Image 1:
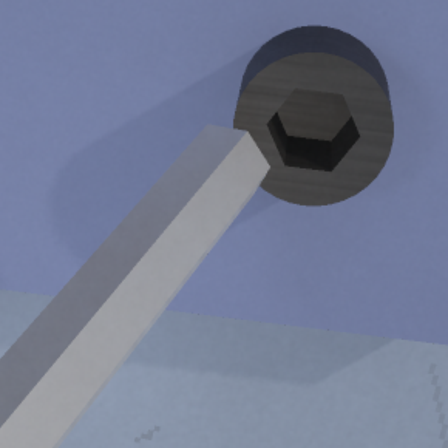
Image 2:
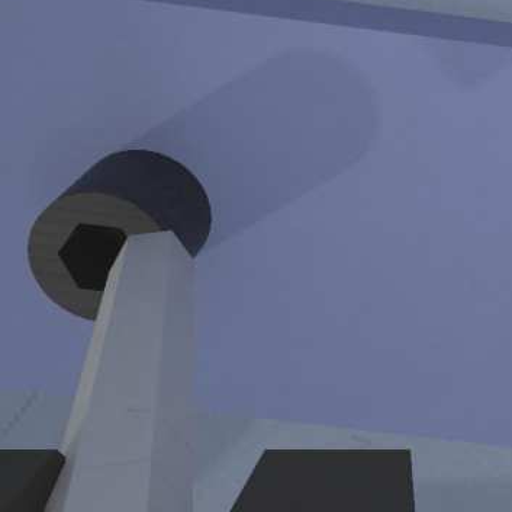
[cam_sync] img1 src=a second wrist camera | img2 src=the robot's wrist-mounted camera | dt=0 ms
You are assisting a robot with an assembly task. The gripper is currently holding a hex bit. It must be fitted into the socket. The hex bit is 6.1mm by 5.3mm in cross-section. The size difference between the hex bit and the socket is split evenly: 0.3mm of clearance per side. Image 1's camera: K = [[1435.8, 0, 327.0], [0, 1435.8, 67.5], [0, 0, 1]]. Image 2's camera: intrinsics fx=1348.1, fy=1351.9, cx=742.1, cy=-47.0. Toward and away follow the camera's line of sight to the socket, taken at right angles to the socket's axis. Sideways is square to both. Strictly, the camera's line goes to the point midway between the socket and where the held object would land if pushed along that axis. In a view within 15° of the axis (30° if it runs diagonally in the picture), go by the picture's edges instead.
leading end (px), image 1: (232, 157)
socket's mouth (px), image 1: (313, 130)
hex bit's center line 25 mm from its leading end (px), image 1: (41, 389)
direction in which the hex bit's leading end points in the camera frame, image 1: [0.38, -0.47, 0.80]
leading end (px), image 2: (152, 265)
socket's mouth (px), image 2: (100, 258)
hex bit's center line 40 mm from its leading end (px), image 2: (128, 437)
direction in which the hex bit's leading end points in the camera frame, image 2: [-0.38, 0.00, 0.93]
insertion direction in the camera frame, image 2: [0.00, -0.27, 0.96]
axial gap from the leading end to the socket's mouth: 3 mm
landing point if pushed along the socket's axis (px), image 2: (168, 247)
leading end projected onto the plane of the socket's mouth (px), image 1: (235, 143)

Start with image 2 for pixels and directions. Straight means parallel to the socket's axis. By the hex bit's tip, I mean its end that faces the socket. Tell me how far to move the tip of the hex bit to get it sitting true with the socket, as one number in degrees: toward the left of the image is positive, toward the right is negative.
-6°

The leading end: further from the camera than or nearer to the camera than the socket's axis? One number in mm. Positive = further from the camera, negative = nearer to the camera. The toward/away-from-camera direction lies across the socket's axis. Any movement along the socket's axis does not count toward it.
-5

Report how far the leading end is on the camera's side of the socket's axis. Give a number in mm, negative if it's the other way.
5

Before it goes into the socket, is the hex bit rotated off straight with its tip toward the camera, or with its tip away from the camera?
It's rotated with its tip away from the camera.

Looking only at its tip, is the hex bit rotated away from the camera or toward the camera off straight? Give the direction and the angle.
Away from the camera, 26°

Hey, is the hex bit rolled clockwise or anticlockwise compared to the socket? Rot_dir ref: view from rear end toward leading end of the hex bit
anticlockwise

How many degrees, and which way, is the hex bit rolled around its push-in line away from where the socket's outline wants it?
8° counterclockwise.

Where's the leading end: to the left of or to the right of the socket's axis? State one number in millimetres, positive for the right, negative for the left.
3

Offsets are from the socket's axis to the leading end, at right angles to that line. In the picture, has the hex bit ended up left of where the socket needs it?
No

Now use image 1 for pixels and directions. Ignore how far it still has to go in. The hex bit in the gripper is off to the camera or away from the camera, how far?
Away from the camera, 2 mm.

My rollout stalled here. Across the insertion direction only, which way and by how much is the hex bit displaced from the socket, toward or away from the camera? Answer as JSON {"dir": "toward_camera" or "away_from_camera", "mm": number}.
{"dir": "away_from_camera", "mm": 2}
